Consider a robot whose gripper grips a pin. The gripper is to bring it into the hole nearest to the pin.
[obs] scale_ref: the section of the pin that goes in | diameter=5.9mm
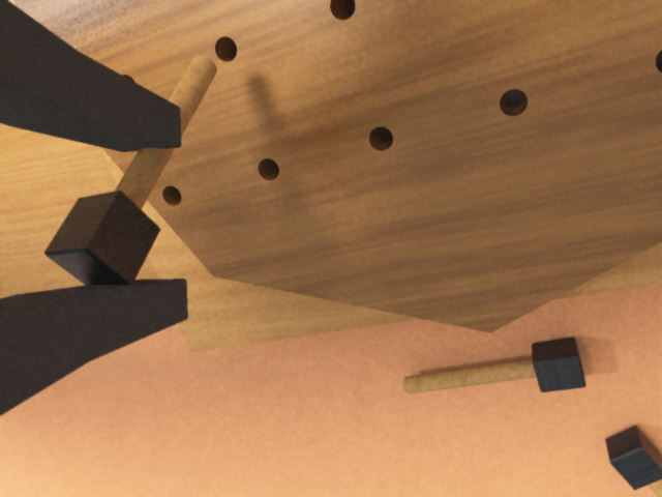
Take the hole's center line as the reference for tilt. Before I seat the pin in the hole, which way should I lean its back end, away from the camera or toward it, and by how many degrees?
Toward the camera, by 7 degrees.

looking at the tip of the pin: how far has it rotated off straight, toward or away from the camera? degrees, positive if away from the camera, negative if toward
-7°
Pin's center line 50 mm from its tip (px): (105, 239)
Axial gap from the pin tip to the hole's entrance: 16 mm
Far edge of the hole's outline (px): (215, 51)
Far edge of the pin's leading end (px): (198, 65)
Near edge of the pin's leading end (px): (213, 63)
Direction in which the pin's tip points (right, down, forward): [0.24, -0.81, 0.54]

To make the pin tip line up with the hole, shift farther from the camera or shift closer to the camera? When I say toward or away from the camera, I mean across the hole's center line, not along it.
Farther

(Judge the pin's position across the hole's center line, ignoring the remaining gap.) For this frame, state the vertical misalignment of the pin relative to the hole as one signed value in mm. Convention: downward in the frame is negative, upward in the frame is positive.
-2 mm

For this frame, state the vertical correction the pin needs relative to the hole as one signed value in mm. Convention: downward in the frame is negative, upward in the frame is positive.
+2 mm
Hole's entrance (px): (226, 49)
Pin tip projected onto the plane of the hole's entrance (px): (235, 58)
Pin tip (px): (206, 64)

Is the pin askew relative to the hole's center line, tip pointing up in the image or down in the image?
Up

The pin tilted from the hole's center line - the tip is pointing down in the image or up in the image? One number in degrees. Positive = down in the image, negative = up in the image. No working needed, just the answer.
-31
